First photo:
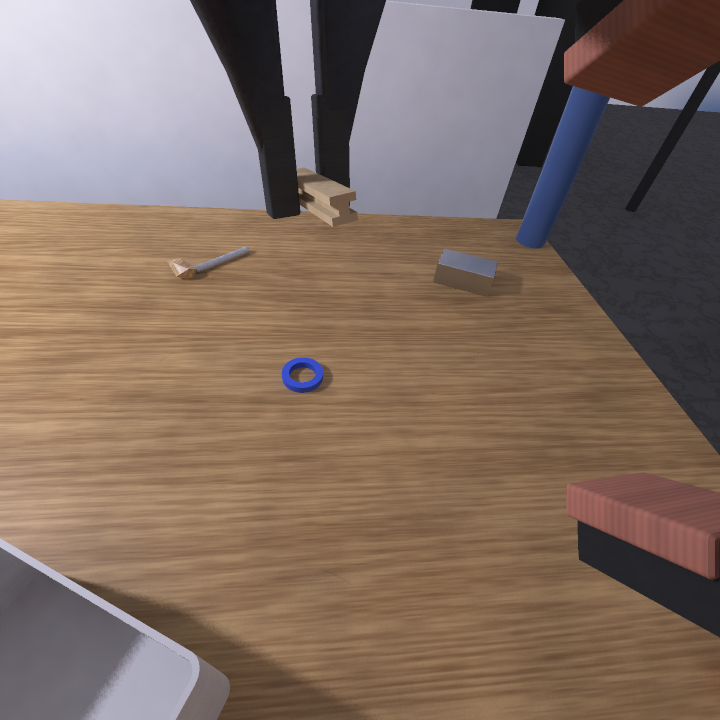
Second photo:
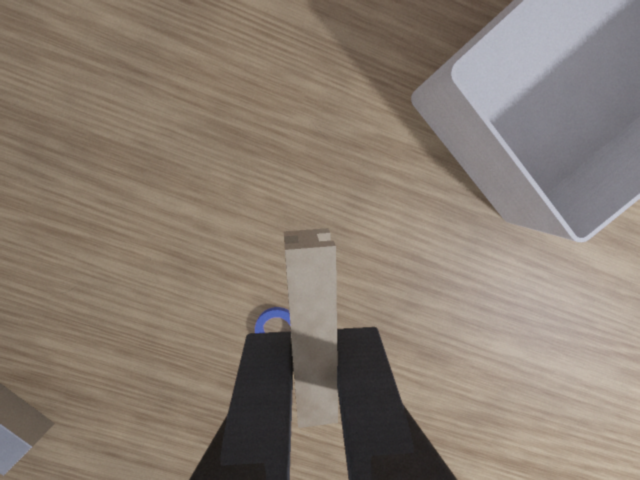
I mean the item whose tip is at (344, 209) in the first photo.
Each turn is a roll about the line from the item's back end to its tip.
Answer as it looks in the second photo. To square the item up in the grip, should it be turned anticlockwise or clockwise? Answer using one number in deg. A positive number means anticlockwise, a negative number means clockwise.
-5
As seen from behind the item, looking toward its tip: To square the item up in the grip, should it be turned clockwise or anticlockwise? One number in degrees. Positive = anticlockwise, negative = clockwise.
+5
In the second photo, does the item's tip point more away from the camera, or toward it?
Toward
